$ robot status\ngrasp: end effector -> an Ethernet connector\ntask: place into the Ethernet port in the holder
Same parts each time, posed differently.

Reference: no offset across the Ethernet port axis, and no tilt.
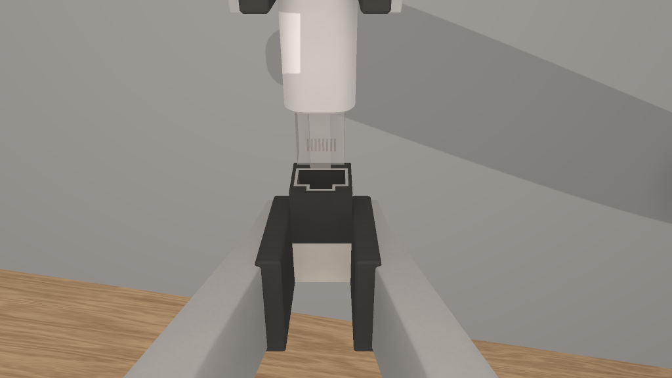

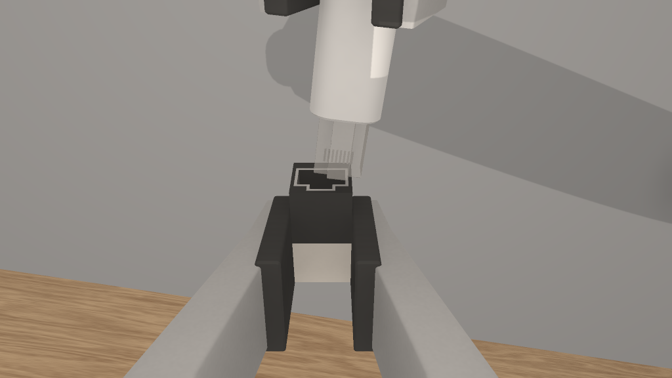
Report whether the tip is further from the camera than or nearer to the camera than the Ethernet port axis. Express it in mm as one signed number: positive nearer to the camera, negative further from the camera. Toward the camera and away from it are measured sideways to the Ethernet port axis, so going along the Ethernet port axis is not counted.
3

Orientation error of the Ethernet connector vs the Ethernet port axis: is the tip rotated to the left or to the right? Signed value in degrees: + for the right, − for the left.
-6.9

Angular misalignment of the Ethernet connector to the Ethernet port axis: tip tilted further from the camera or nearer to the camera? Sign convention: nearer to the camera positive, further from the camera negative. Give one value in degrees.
4.1
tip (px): (337, 170)
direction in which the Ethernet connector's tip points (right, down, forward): [-0.12, 0.87, 0.47]

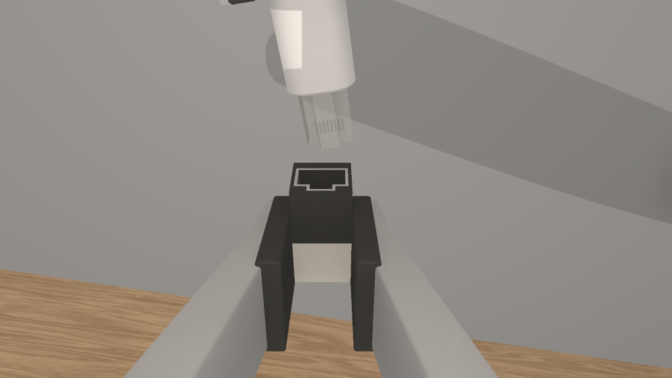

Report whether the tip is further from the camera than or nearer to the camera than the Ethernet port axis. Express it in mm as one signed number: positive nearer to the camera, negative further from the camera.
-5

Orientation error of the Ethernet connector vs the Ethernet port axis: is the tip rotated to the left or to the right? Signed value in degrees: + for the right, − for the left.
8.3
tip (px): (330, 139)
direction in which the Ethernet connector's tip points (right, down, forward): [0.14, 0.83, 0.53]

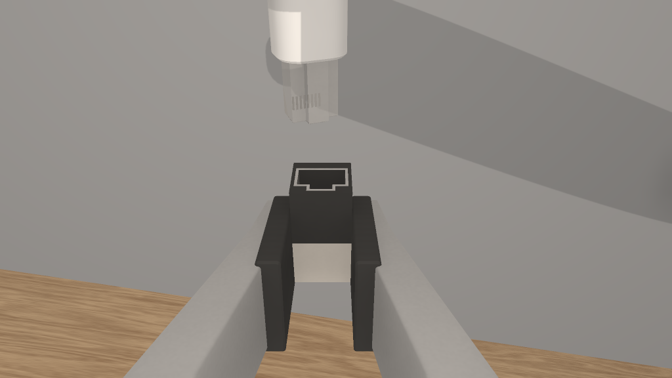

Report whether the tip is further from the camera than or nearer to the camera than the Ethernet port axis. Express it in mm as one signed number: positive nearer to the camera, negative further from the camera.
-3

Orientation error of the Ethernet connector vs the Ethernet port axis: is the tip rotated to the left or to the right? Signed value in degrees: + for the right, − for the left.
0.0

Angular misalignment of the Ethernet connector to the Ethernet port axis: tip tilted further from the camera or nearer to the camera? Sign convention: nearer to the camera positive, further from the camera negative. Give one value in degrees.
0.0
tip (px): (311, 114)
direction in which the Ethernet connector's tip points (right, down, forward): [0.00, 0.84, 0.54]

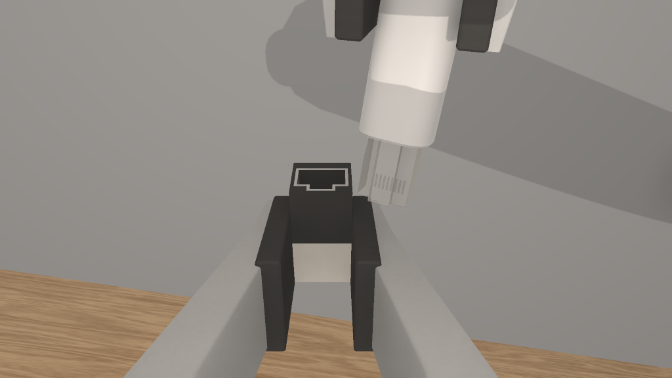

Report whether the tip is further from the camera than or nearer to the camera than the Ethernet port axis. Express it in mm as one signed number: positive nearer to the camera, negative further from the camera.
10

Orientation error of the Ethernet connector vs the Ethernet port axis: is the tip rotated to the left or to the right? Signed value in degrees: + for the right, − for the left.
-7.8

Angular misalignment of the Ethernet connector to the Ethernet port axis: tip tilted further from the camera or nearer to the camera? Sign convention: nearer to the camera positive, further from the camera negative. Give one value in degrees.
10.1
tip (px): (384, 196)
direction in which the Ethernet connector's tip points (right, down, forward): [-0.14, 0.91, 0.38]

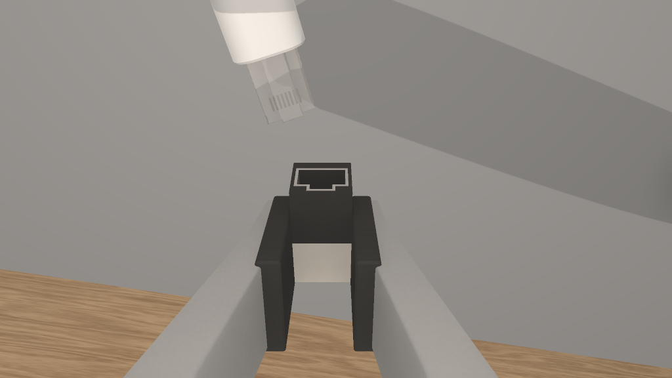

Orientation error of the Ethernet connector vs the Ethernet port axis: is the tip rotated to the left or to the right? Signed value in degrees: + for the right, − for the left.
14.7

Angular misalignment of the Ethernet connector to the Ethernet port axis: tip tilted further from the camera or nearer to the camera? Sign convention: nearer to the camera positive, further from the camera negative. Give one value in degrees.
3.0
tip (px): (290, 112)
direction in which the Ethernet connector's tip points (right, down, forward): [0.26, 0.83, 0.49]

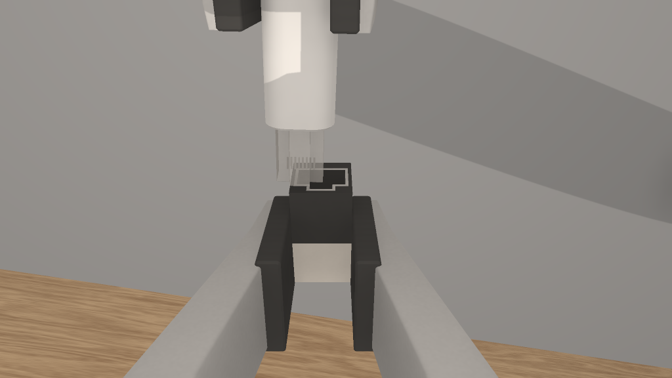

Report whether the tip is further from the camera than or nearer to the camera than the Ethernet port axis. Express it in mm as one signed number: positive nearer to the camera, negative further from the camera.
0

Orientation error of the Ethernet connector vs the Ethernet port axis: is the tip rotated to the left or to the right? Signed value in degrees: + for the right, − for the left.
-2.4

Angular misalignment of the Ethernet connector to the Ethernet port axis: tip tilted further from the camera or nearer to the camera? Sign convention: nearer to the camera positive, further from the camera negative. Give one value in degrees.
3.9
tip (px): (300, 176)
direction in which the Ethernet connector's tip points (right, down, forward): [-0.04, 0.88, 0.48]
